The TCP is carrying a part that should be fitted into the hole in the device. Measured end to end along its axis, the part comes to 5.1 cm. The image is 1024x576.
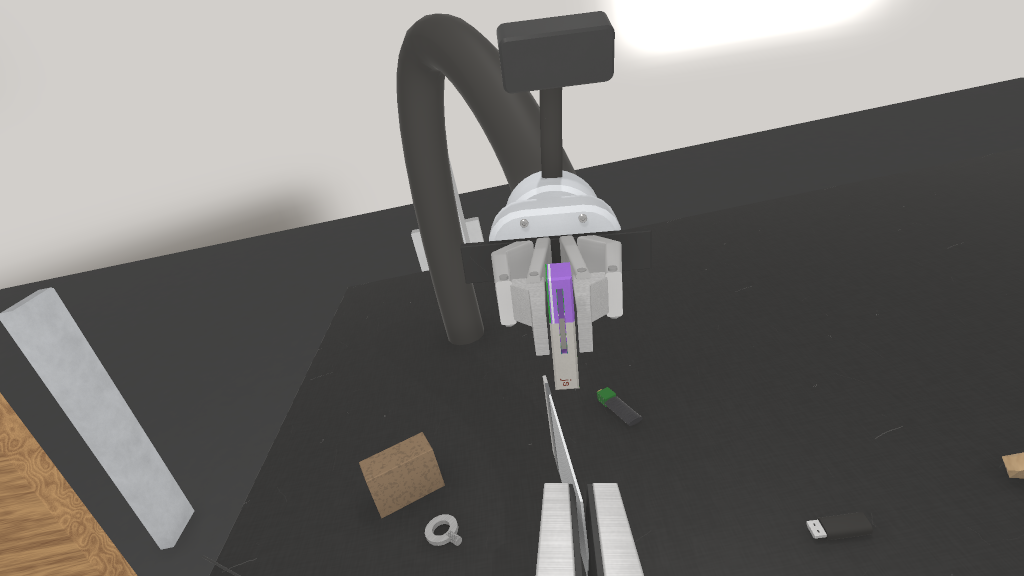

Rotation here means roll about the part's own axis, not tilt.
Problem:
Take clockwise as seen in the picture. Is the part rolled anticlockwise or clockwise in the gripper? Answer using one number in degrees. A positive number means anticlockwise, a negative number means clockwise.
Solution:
+6
